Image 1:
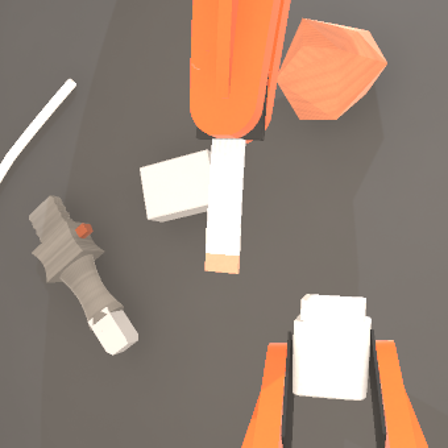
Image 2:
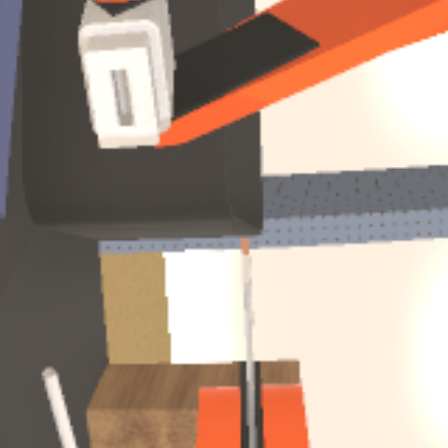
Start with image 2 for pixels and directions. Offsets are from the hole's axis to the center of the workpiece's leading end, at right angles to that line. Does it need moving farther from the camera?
No.
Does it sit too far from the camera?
Yes.
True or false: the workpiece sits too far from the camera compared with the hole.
True
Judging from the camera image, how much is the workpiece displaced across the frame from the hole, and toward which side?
17.8 mm toward the right
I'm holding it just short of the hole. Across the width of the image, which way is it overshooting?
To the right.
